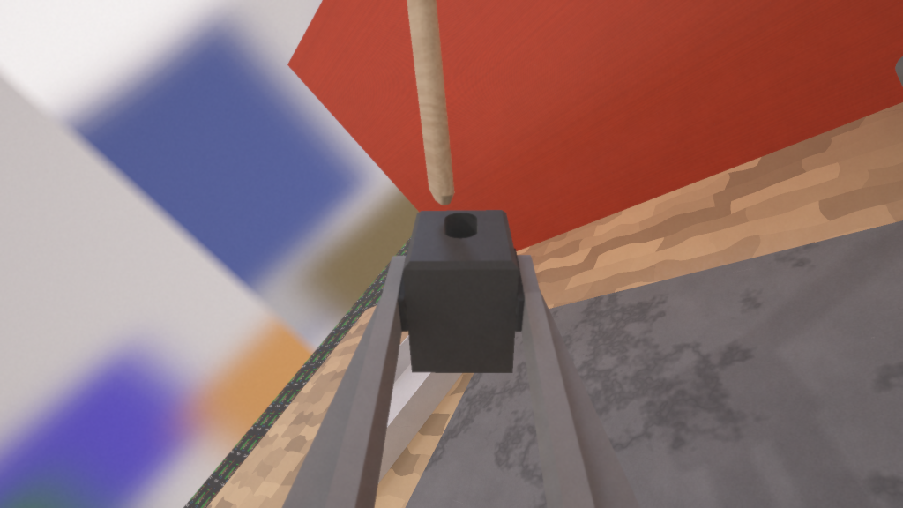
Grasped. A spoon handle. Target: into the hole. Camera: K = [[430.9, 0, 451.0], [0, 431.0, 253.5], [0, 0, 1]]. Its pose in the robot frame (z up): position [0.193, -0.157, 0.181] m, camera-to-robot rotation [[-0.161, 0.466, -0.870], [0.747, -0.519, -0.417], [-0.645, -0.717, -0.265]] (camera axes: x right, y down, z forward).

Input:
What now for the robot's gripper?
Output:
Tilt the spoon handle's back end 4° right and 5° to the near side, pivoting on its leading end. Turn it 22° clockwise, as seen from its back end. Shift the spoon handle 6.2 mm right and 6.9 mm to the near side. Then push it straight in.

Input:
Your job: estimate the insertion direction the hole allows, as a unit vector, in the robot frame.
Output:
[0.00, -0.64, -0.77]

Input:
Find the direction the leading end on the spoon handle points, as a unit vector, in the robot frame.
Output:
[0.07, -0.57, -0.82]
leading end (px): (442, 201)
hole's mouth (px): (460, 224)
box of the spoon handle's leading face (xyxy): [435, 198, 450, 204]
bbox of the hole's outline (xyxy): [443, 212, 477, 238]
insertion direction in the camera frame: [0.02, 0.88, 0.47]
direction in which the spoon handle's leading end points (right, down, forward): [0.09, 0.91, 0.39]
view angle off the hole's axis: 66°

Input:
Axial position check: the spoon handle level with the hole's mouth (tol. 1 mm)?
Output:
no
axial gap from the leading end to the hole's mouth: 6.0 mm
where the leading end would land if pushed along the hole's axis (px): (443, 217)
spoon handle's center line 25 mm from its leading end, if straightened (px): (440, 129)
